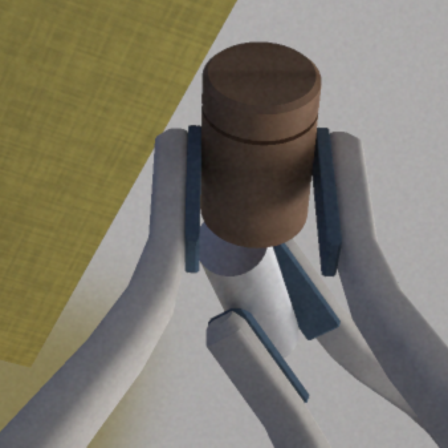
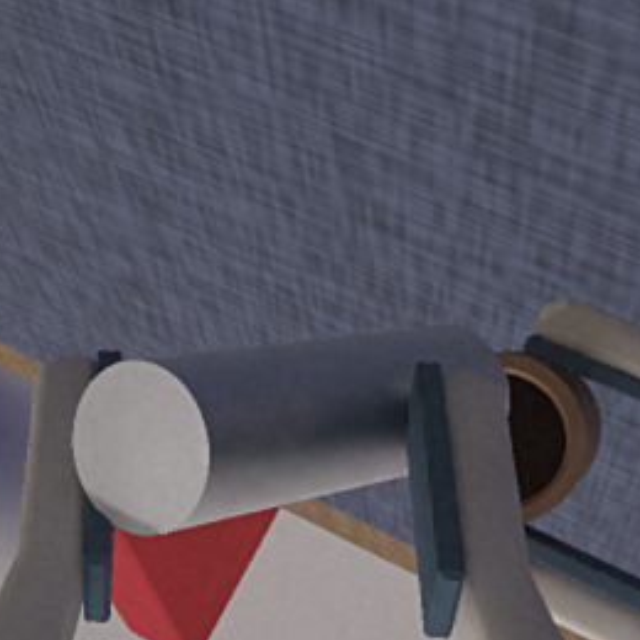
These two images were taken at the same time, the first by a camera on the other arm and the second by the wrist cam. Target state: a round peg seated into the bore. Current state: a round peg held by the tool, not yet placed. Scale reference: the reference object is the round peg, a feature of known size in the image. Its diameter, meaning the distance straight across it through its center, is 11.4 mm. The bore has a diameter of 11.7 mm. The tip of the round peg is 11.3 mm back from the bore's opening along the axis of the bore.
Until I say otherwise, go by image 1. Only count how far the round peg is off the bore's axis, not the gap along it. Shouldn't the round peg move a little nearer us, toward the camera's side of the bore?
Yes
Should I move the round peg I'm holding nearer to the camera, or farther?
I should move it nearer.
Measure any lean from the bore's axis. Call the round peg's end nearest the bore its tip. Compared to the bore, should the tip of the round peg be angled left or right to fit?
Right.
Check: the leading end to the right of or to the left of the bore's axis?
left
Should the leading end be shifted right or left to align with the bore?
right
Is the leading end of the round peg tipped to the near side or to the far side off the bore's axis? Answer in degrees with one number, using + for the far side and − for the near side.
-19
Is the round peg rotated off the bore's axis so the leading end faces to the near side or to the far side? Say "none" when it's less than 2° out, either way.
near side
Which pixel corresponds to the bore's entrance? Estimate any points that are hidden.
[253, 208]
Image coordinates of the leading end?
[231, 241]
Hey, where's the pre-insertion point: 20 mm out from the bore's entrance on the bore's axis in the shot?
[248, 301]
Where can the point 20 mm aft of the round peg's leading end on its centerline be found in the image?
[251, 291]
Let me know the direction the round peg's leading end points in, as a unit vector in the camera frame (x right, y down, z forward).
[-0.23, -0.57, -0.79]
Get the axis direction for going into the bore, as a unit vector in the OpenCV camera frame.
[-0.01, -0.81, -0.59]
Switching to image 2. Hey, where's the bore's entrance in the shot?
[497, 438]
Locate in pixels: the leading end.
[446, 393]
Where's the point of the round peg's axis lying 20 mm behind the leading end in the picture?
[311, 417]
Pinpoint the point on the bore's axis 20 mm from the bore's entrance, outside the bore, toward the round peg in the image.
[468, 452]
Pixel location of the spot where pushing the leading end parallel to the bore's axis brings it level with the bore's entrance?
[464, 390]
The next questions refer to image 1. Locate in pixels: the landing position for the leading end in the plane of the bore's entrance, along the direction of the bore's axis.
[233, 187]
